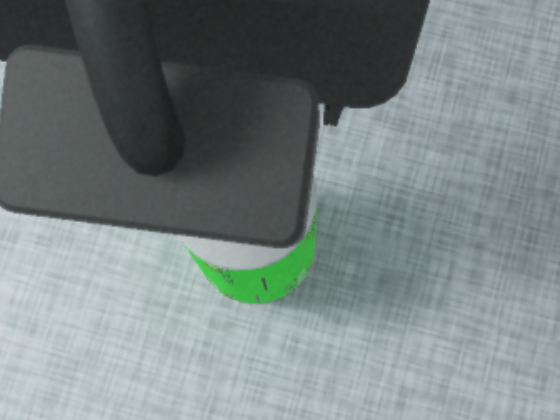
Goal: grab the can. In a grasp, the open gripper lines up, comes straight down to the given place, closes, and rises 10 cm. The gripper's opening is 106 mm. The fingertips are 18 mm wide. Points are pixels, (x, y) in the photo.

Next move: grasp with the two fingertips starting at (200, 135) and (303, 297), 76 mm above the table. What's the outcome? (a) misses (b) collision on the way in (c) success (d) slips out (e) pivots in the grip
c
